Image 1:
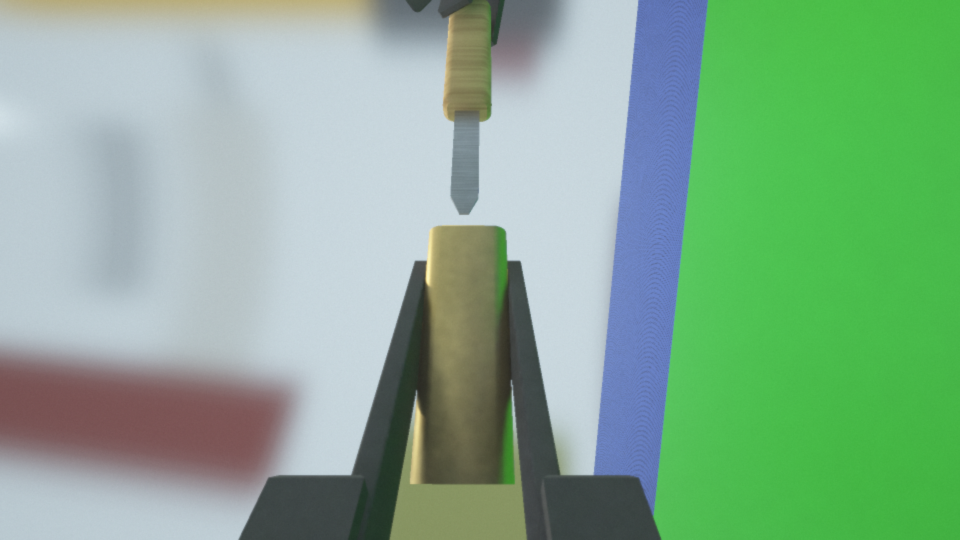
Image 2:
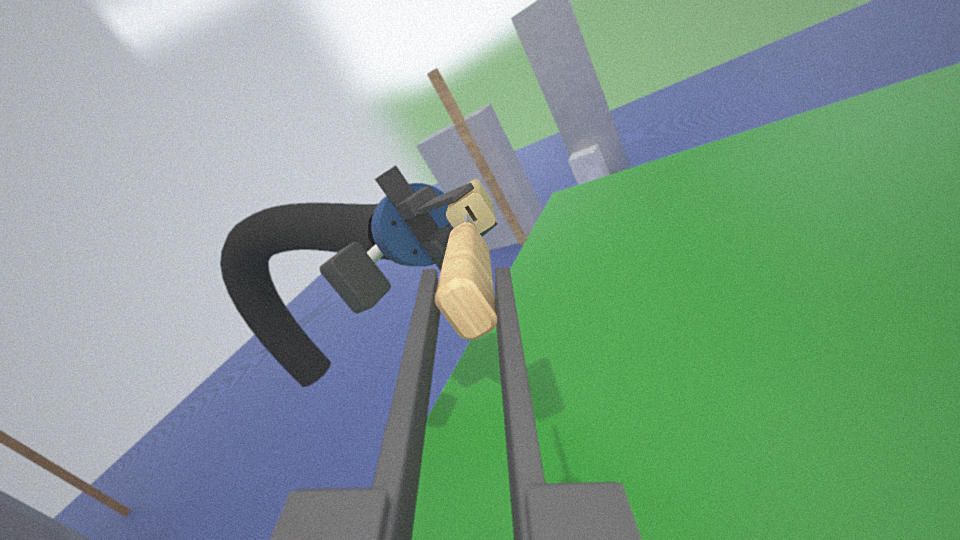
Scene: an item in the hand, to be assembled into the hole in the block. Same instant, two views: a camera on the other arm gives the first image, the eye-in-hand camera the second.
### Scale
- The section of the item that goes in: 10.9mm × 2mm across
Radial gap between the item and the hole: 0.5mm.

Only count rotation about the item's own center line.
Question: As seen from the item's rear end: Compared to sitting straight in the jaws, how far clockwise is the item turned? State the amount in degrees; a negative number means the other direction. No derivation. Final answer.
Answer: -31
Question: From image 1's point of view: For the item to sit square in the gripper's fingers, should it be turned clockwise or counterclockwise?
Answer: counterclockwise
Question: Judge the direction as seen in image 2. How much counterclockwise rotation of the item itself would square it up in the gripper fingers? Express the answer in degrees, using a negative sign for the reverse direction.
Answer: -31
